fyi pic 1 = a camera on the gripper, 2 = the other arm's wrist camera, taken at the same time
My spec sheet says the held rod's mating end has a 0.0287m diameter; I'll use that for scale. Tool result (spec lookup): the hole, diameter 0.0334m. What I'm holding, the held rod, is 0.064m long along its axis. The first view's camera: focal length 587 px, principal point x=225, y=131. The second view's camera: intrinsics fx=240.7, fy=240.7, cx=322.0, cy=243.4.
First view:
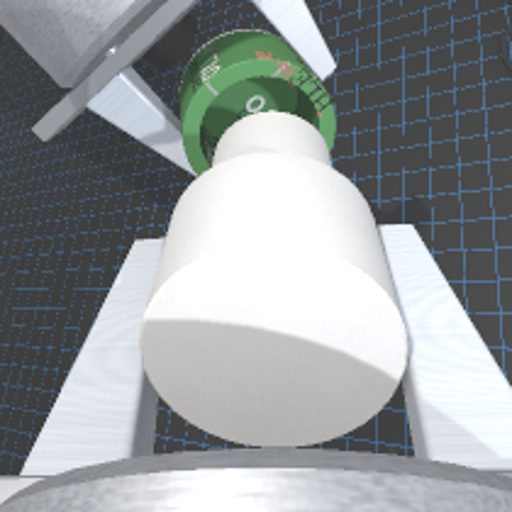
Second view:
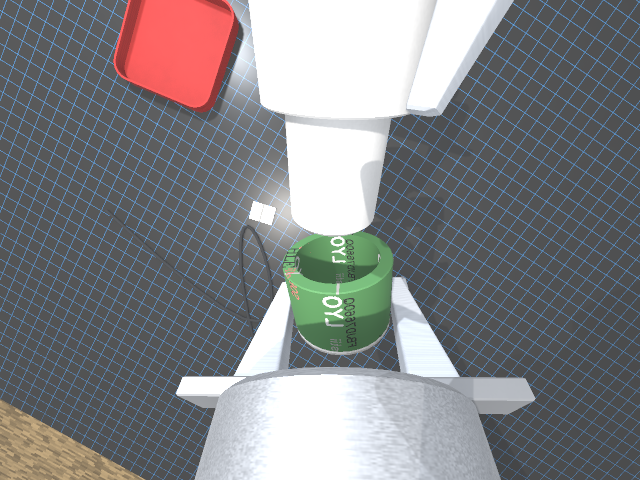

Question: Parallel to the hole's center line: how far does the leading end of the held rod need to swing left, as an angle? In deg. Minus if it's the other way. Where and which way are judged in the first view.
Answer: 9
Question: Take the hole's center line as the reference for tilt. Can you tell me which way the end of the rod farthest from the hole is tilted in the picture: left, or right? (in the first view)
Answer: Left
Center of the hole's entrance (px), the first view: x=260, y=134
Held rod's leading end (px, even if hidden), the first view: x=271, y=161
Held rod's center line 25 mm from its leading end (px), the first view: x=271, y=216
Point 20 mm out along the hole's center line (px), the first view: x=272, y=167
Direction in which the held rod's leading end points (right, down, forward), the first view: [0.07, -0.41, 0.91]
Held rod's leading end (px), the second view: x=332, y=216
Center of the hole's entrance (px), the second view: x=336, y=255
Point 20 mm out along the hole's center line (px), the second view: x=332, y=207
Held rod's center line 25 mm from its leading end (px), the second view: x=336, y=142
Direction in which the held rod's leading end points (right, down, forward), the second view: [-0.02, 0.79, 0.62]
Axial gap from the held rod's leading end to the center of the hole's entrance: 16.8 mm
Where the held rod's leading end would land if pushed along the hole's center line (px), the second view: x=335, y=255
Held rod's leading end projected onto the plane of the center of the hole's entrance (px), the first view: x=261, y=133
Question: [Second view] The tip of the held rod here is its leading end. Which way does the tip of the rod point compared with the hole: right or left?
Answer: Left
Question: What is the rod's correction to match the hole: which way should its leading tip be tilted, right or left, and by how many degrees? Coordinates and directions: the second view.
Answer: Right, 7 degrees
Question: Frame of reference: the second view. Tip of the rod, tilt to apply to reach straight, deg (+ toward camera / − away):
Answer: 7°
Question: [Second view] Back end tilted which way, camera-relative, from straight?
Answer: Toward the camera.
